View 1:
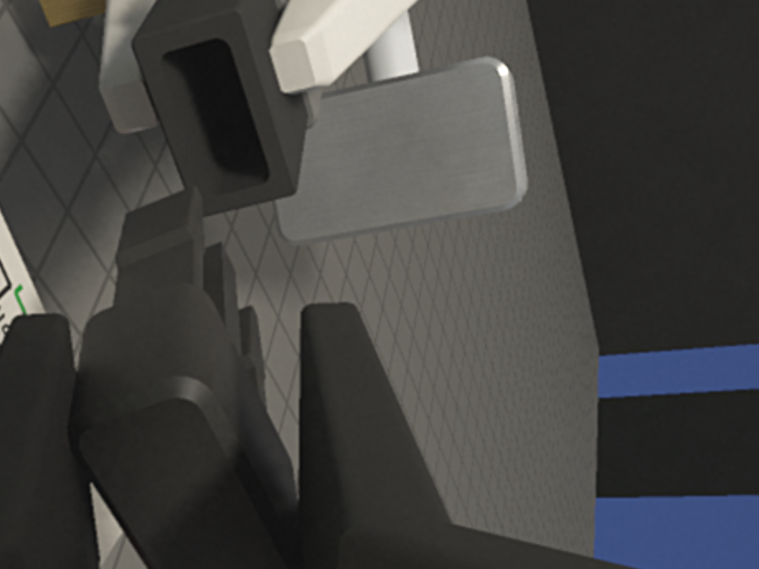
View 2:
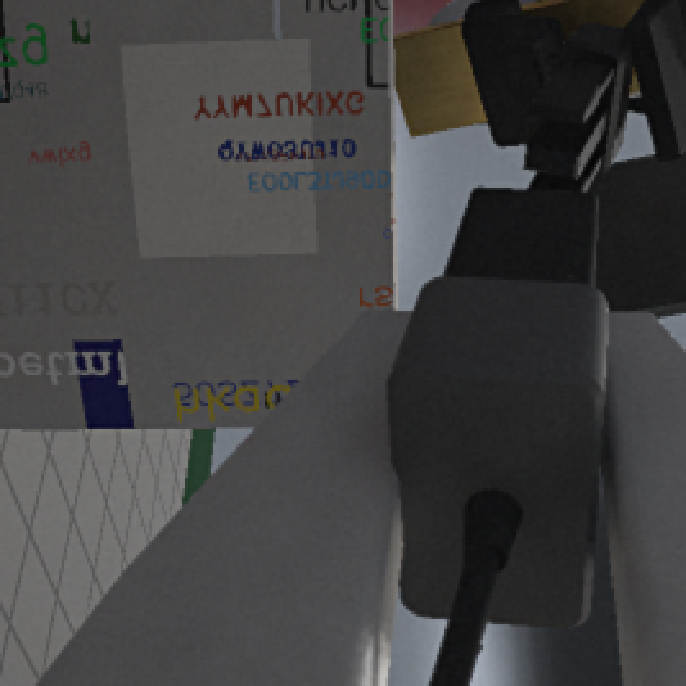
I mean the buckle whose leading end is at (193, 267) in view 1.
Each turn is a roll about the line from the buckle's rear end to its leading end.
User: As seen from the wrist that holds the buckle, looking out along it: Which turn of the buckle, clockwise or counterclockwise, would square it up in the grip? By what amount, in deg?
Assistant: clockwise, 21 degrees
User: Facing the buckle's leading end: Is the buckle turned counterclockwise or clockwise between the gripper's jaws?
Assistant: clockwise
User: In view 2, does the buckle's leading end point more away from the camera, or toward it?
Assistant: toward
